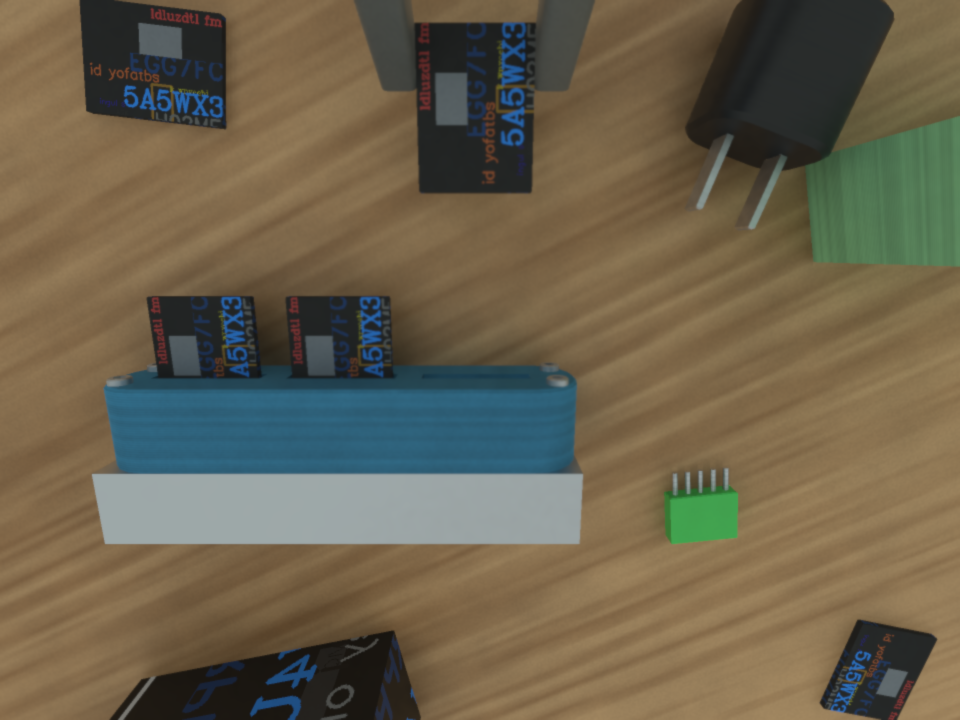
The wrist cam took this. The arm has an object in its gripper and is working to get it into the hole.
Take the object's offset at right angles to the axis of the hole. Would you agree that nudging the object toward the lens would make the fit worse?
Yes
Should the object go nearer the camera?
No
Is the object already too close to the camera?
Yes
